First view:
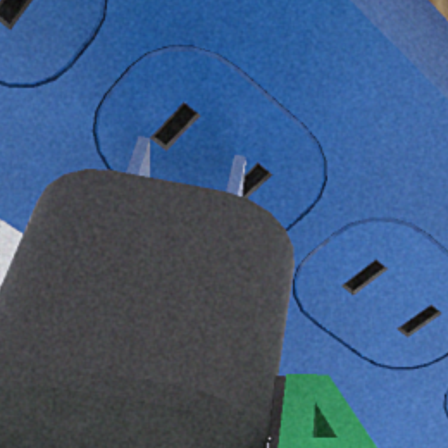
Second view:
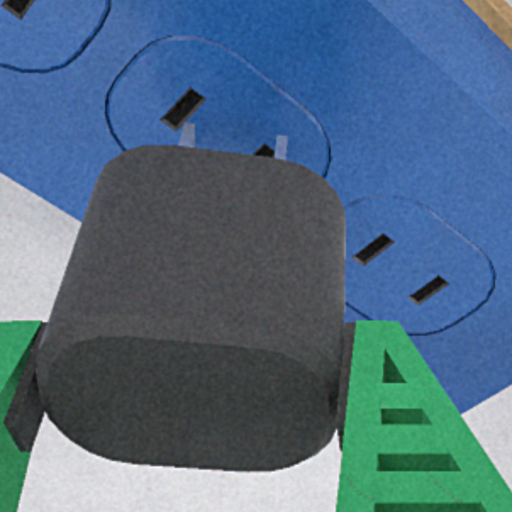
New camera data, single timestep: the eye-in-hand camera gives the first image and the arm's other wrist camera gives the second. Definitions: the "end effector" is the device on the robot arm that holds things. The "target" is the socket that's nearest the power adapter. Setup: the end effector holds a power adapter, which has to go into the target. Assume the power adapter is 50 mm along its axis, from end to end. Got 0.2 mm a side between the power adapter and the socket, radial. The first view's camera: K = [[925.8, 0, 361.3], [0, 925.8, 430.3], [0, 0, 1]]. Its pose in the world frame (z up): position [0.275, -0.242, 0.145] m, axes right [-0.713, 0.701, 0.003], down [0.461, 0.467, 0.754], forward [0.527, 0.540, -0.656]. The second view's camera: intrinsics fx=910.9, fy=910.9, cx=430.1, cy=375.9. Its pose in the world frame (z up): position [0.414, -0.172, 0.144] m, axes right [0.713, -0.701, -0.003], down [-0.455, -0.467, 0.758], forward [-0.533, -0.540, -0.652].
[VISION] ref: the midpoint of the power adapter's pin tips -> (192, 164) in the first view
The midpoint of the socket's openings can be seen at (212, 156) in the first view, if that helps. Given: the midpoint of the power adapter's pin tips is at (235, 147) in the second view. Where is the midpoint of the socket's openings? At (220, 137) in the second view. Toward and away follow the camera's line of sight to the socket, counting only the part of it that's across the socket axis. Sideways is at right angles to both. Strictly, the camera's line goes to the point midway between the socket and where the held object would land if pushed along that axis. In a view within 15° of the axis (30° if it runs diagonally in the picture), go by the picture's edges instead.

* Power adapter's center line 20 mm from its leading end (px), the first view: (164, 263)
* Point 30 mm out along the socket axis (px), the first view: (185, 301)
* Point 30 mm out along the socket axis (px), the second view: (182, 281)
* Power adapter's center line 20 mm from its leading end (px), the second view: (221, 234)
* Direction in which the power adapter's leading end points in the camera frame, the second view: [-0.05, -0.73, 0.69]
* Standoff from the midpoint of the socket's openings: 2.1 mm
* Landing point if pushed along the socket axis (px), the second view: (238, 138)
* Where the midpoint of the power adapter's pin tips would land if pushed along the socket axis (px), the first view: (193, 155)

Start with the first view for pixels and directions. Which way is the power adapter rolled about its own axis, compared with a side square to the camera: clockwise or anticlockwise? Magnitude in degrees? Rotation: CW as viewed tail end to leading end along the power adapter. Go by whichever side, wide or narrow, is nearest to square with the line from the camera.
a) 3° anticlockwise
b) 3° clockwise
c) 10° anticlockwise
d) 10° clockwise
c

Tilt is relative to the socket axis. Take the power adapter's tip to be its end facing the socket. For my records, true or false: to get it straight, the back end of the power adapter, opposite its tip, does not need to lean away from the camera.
True

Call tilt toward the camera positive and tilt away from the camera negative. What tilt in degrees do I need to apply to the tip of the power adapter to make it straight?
-3°

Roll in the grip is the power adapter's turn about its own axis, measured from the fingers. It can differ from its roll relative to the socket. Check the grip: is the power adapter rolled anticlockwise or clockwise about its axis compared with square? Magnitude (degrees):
11° clockwise

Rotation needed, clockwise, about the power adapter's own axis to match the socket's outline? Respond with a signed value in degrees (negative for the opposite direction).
35

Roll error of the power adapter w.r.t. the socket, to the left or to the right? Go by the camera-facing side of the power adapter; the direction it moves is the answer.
Left

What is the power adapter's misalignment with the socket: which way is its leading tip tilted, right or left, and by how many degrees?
Right, 2 degrees

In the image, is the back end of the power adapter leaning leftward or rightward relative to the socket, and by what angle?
Leftward, 2°

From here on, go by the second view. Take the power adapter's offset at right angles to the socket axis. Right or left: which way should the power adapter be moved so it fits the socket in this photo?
left

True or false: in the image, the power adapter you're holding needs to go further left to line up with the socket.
True
